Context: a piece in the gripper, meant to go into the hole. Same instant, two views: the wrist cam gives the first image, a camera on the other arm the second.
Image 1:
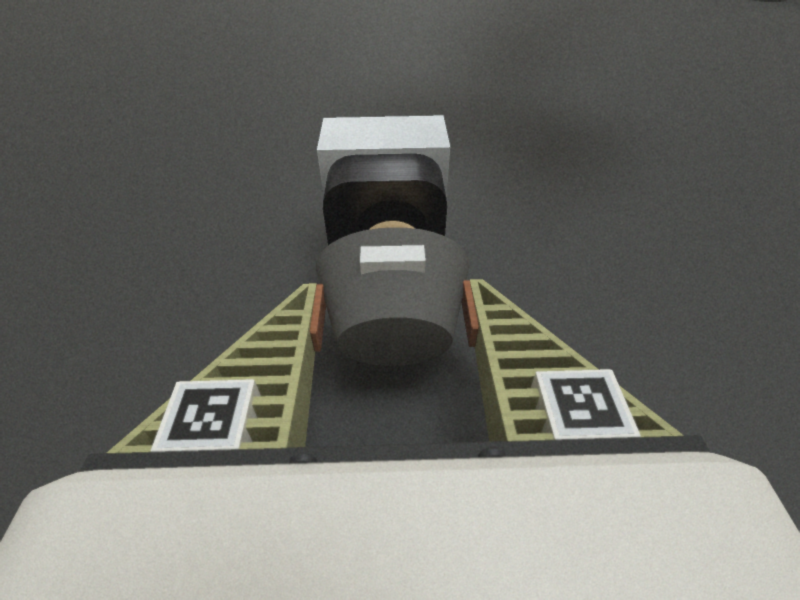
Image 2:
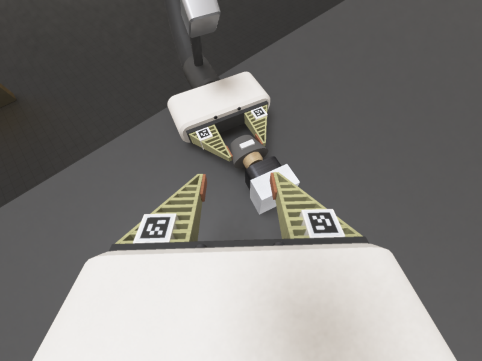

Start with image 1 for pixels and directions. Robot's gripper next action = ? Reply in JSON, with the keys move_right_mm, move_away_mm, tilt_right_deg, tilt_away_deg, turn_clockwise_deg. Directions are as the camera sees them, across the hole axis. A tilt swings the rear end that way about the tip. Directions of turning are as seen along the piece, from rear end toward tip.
{"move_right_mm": 0.0, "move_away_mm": 0.0, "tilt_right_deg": 0, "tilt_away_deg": 0, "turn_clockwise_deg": 0}
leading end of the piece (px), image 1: (392, 246)
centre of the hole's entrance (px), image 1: (391, 231)
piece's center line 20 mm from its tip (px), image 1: (393, 289)
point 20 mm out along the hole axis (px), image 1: (392, 270)
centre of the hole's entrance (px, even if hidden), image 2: (258, 170)
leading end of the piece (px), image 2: (255, 165)
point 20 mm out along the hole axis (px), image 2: (251, 157)
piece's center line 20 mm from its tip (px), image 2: (248, 152)
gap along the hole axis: 8.0 mm
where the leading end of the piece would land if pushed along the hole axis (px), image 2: (258, 170)
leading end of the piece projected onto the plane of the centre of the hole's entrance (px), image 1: (391, 231)
